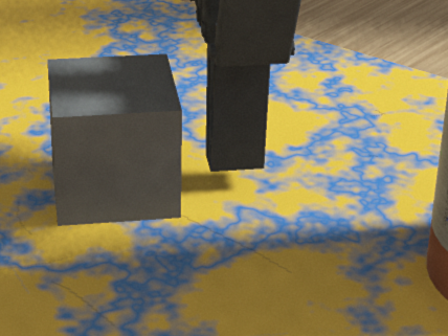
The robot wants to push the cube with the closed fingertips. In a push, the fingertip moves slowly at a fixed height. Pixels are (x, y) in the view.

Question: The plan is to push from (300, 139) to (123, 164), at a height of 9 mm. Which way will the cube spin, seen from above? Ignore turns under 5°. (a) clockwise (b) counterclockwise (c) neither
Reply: c
